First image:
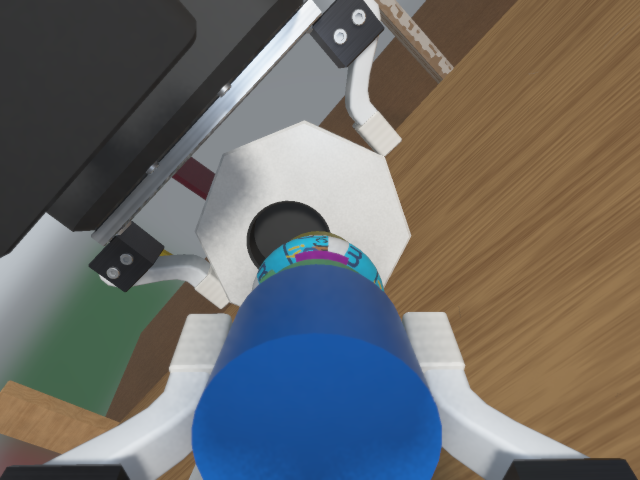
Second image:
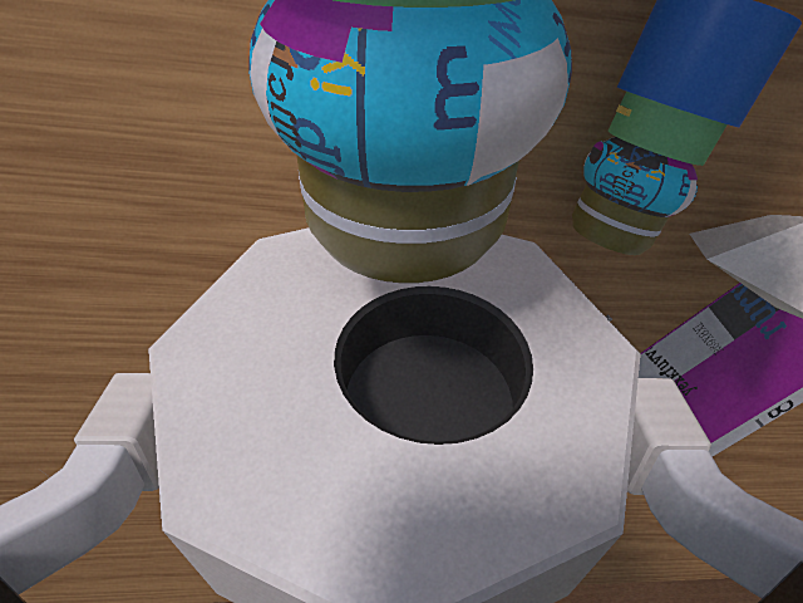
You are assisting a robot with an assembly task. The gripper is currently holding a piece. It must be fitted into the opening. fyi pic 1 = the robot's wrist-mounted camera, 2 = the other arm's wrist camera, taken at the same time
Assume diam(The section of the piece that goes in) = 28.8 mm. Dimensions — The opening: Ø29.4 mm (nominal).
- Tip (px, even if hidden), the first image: (318, 270)
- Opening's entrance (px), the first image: (289, 242)
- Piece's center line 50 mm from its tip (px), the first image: (317, 356)
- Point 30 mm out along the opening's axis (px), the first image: (281, 272)
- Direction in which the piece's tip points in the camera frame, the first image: [0.00, -0.28, 0.96]
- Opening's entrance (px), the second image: (433, 354)
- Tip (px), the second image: (405, 224)
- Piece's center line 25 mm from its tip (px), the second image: (410, 44)
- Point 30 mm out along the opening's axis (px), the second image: (448, 191)
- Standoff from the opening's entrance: 0.0174 m
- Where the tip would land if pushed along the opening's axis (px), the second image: (403, 306)
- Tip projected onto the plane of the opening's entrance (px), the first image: (318, 254)
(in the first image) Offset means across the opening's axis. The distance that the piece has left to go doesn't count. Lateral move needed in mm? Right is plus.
-11.1 mm
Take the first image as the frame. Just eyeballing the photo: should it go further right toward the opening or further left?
It should go further left.
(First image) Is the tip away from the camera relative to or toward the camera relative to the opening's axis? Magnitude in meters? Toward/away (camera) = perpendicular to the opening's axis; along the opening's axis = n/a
Away, 0.0030 m
